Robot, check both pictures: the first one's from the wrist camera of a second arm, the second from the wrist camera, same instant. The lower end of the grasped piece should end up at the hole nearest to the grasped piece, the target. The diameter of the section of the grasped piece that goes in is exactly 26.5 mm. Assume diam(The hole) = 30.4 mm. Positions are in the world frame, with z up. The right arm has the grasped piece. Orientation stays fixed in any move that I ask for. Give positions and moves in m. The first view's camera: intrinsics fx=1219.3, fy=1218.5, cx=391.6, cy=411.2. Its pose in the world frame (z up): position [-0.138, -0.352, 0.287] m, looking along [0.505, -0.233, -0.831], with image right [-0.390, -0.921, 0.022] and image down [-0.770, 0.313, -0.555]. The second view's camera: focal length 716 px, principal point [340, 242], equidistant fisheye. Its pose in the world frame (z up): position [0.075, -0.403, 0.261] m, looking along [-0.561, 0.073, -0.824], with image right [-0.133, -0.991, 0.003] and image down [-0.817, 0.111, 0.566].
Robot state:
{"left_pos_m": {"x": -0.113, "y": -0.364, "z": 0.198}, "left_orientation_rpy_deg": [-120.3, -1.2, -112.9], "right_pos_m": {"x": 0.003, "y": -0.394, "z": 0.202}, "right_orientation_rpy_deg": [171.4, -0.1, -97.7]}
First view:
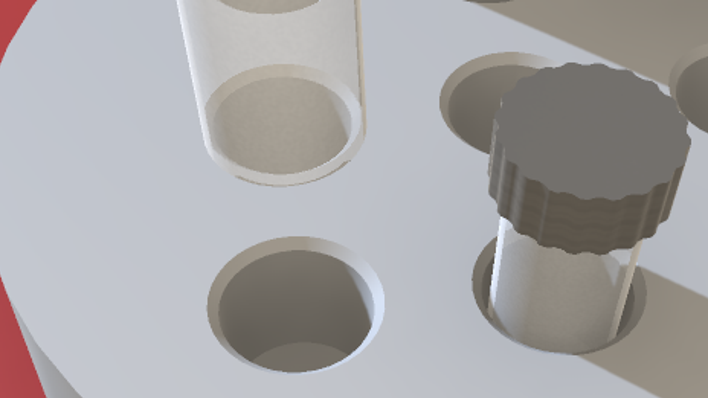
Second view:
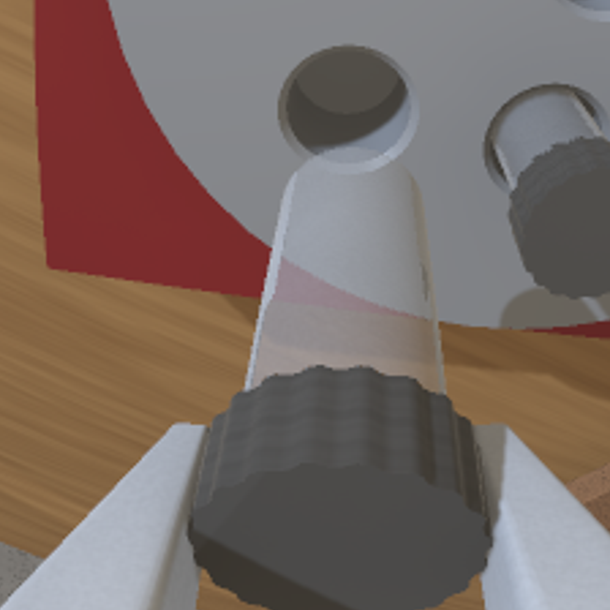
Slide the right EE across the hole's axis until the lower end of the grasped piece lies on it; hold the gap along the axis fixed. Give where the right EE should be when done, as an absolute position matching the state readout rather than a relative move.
{"x": 0.003, "y": -0.394, "z": 0.202}

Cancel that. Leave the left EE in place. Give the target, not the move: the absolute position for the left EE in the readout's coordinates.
{"x": -0.113, "y": -0.364, "z": 0.198}
